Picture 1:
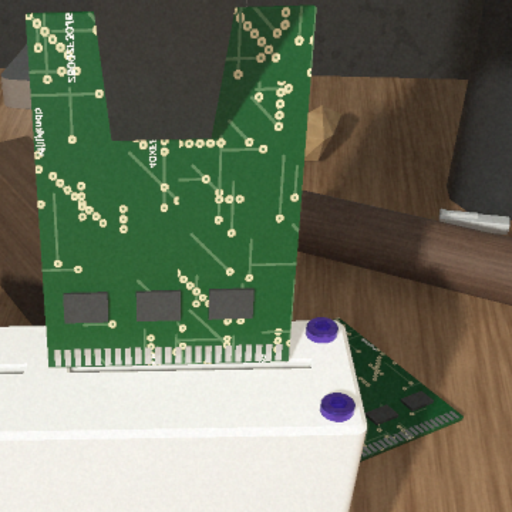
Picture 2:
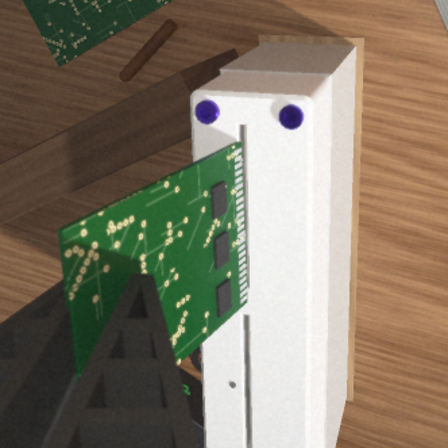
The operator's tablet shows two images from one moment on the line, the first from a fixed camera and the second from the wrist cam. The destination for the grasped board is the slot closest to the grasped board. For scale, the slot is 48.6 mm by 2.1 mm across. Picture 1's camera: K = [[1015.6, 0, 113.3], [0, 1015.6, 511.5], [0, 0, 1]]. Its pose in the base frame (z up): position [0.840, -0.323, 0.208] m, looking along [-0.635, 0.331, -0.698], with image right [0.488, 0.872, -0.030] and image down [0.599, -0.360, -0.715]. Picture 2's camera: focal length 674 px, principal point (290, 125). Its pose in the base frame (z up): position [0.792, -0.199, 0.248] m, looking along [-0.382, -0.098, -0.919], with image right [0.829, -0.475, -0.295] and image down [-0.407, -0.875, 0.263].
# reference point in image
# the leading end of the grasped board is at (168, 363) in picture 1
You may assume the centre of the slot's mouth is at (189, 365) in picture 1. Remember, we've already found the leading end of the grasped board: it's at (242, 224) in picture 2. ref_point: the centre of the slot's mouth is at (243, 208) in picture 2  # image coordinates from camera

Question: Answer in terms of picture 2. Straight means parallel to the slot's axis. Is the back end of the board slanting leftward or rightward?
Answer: It slants leftward.
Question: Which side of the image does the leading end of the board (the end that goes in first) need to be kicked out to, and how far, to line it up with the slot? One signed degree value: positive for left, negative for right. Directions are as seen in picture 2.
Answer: 15°
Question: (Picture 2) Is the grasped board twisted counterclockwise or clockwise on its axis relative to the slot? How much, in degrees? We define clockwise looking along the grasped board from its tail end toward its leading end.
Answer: counterclockwise, 1°
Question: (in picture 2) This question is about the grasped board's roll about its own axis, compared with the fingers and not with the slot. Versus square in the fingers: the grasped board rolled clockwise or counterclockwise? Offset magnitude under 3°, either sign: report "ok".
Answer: ok
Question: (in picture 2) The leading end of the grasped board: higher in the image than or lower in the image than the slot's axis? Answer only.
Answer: lower
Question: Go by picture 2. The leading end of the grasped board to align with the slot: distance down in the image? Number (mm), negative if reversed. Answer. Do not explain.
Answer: -4
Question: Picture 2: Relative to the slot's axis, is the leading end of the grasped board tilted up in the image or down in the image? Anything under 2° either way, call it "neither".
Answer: neither
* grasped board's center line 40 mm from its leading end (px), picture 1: (169, 160)
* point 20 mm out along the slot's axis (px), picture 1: (192, 283)
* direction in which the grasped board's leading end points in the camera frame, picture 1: [0.02, 0.83, 0.56]
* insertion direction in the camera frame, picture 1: [0.03, 0.66, 0.75]
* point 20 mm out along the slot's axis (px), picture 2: (220, 239)
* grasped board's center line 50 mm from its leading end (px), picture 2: (121, 308)
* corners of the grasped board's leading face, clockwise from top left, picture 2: (236, 142), (241, 143), (248, 300), (243, 299)
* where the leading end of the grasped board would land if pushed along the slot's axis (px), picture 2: (243, 223)
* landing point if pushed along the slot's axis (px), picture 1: (168, 365)
